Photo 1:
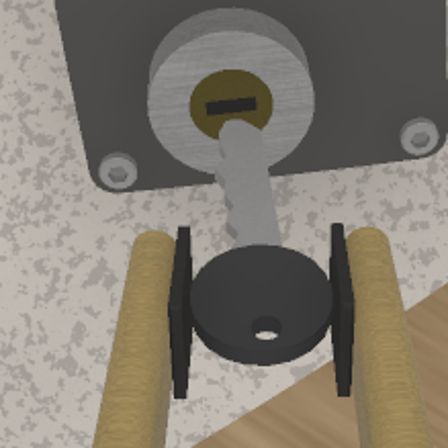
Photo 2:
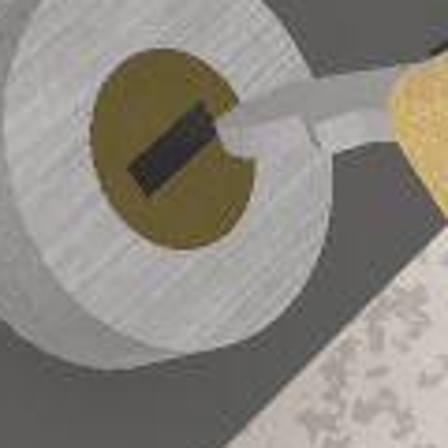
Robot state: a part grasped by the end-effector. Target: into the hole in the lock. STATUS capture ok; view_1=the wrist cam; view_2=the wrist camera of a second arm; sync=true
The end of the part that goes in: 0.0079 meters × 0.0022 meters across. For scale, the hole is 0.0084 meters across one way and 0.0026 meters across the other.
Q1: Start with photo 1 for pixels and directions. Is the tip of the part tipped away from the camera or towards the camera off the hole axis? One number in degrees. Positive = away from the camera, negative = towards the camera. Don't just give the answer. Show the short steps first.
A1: If it were straight, the part would be seen about 32° from end-on
It's seen about 39° from end-on
Its back end leans 39 - 32 = 7° away from the camera, so its tip points towards the camera
Answer: -7
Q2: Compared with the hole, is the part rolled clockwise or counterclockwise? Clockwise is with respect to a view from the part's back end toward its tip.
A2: Clockwise
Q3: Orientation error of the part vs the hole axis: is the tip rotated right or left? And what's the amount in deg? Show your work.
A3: Tip at [233, 125]
30 mm back along its center line: [254, 260]
If it were straight, that would be at [242, 240]
The difference has a component of 10.8 px right
At about 7.35 px/mm, that's 10.8 / 7.35 = 1.5 mm
Its back end leans asin(1.5 / 30) = 3° that way, so its tip points left
Answer: Left, 3 degrees
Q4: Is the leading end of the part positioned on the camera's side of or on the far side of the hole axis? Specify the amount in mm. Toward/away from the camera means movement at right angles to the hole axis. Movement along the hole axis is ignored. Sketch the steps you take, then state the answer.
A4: Photo 1: tip at [233, 125], hole at [231, 106]
Photo 2: tip at [230, 129], hole at [174, 149]
Let g be the gap along the axis, d the offset away from photo 1's camera, and s the offset to the right in photo 1
s ≈ 0.1 mm
In photo 1 it looks 3.1 mm out along the axis: 0.51 g + 0.86 d = 3.1
In photo 2 it looks -0.2 mm across the axis (down is positive): 0.95 d - 0.31 s = -0.2
Solving: g = 6.4 mm, d = -0.2 mm
Answer: Camera's side, 0.2 mm
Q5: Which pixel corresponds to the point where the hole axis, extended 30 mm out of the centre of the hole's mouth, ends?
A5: [239, 213]
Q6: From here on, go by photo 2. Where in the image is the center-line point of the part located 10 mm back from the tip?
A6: [338, 114]
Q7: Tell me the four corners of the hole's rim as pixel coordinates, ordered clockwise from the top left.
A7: [125, 167], [200, 99], [221, 131], [147, 199]
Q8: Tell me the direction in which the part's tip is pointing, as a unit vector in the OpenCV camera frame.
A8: [-0.71, 0.07, 0.70]
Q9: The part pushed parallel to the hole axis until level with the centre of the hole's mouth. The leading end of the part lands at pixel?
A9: [174, 146]
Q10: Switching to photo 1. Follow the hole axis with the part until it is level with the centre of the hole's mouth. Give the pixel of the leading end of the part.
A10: [232, 105]
